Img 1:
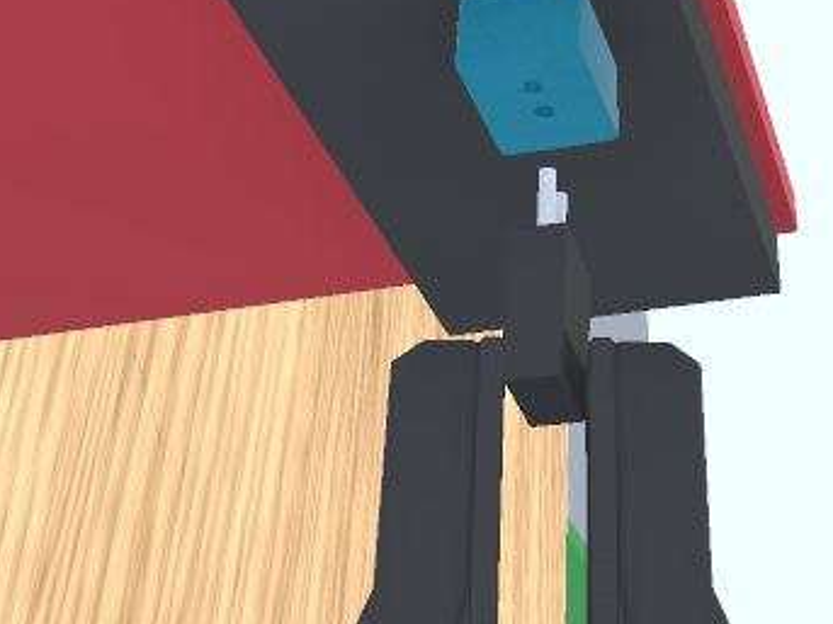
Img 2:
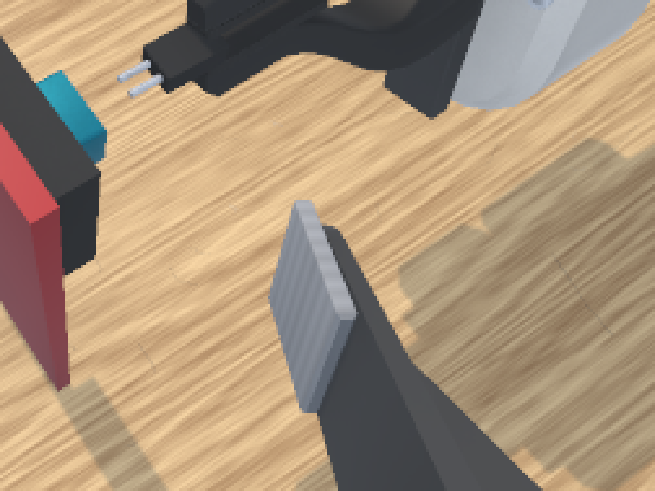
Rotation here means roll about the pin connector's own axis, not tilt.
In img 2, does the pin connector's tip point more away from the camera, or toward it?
Toward
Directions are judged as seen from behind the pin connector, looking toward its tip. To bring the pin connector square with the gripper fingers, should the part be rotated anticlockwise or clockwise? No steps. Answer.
Clockwise
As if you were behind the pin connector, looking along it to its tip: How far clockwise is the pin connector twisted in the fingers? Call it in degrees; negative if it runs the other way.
-15
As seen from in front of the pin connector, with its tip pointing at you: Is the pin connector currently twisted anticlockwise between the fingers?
No
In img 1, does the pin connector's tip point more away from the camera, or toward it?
Away
